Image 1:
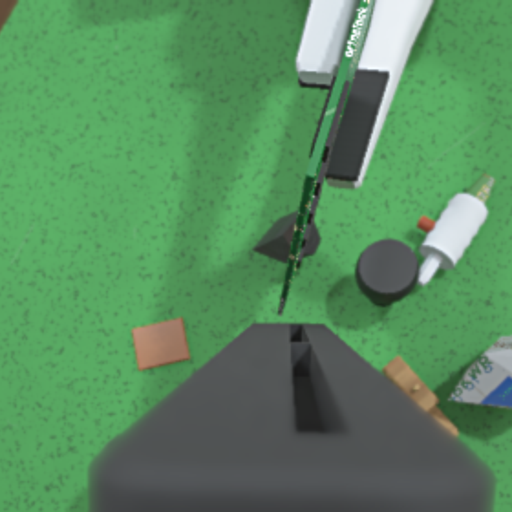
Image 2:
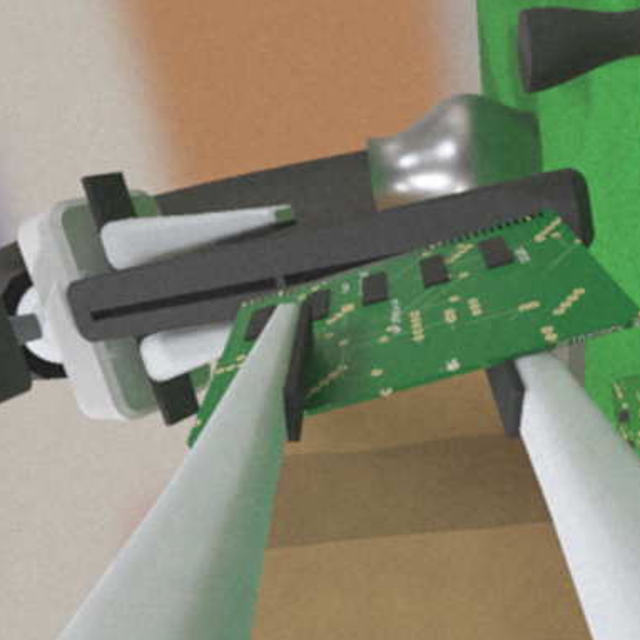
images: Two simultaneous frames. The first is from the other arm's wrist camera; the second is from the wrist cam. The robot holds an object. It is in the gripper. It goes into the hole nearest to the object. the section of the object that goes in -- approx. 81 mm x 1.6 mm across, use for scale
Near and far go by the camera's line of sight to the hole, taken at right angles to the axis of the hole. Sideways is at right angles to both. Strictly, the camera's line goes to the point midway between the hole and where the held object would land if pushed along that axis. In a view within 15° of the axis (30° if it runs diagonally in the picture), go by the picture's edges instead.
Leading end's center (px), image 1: [290, 262]
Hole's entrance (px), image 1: [297, 330]
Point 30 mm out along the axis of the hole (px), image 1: [300, 202]
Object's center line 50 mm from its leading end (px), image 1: [346, 84]
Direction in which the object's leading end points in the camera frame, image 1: [-0.29, 0.94, -0.15]
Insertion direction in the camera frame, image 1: [-0.01, 0.98, 0.21]
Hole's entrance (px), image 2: [408, 258]
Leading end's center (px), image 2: [392, 260]
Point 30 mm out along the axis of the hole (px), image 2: [363, 280]
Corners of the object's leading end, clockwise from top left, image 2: [248, 300], [543, 210], [544, 216], [251, 306]
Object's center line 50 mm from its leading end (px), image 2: [402, 358]
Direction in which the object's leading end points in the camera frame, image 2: [-0.01, -0.48, 0.88]
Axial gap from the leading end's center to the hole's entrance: 16 mm
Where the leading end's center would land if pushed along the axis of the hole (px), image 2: [414, 249]
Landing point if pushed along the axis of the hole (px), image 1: [289, 330]
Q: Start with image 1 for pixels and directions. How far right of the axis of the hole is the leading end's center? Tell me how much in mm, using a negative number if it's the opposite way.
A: -2
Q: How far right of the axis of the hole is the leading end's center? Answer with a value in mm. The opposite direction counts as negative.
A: -2
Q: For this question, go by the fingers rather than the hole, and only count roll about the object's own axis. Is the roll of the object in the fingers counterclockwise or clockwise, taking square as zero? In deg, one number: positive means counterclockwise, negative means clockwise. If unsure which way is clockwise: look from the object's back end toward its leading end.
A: 17
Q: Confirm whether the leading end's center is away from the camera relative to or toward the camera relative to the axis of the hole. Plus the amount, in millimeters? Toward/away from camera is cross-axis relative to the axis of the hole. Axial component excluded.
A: Away, 2 mm
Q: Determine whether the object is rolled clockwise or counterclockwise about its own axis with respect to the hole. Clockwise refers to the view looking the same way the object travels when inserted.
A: Counterclockwise
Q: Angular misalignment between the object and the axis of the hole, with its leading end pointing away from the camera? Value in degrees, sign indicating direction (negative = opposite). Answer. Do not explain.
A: -22
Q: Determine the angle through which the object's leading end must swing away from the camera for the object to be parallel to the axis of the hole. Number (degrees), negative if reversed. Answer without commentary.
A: 22
